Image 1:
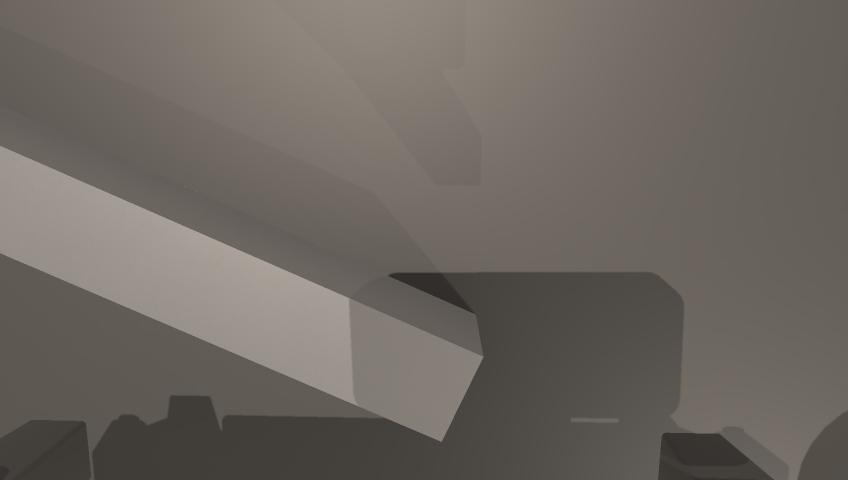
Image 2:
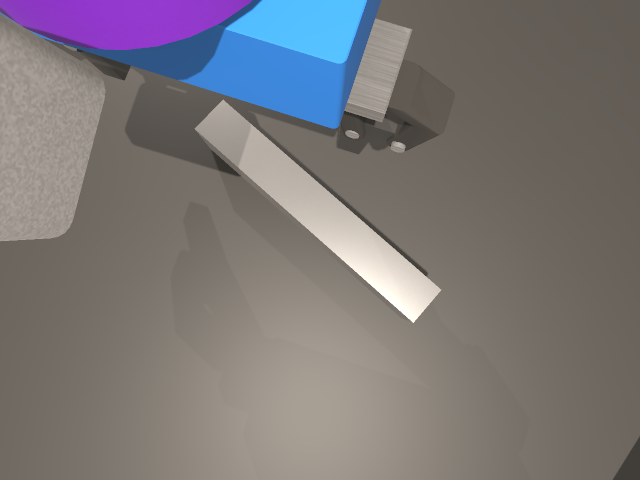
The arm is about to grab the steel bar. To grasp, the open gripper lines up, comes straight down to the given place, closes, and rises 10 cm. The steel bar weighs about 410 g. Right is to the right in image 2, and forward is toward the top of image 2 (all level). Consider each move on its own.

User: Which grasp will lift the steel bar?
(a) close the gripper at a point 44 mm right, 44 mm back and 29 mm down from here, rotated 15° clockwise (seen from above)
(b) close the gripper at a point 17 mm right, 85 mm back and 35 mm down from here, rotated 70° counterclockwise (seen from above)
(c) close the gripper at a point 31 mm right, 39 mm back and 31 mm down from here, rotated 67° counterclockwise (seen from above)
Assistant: (c)

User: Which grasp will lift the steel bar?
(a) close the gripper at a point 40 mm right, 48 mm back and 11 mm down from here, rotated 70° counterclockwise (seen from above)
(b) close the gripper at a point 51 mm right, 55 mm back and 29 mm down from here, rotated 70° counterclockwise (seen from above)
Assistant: (b)

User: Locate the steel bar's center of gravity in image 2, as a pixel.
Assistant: (315, 212)
